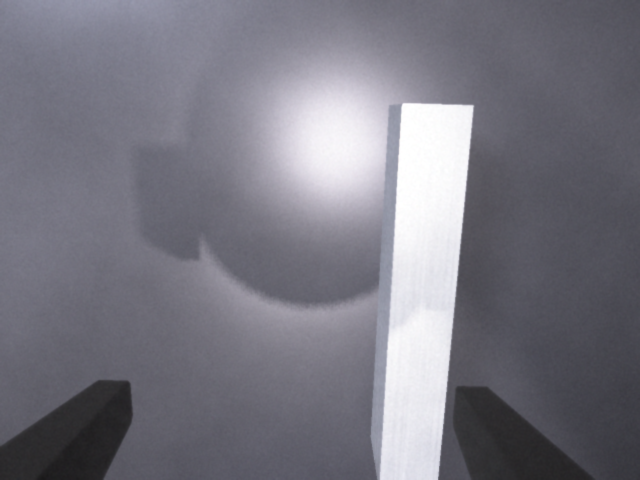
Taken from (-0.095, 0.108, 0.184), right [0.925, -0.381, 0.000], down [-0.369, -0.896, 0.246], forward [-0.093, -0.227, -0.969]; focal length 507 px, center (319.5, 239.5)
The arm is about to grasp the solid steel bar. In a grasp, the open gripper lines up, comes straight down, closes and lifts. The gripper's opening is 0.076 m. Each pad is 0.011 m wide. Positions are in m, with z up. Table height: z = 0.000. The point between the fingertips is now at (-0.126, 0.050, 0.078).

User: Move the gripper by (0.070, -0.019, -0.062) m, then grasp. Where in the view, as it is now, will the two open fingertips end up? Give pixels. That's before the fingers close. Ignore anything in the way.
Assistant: (397, 278) and (614, 282)

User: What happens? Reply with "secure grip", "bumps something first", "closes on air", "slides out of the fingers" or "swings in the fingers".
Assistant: bumps something first
